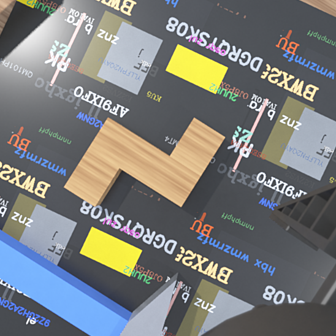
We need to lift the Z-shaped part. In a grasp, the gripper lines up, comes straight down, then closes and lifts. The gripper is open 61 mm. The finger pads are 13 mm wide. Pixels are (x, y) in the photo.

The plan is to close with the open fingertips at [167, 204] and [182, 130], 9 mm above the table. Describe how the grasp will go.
A finger hits the Z-shaped part on the way in.
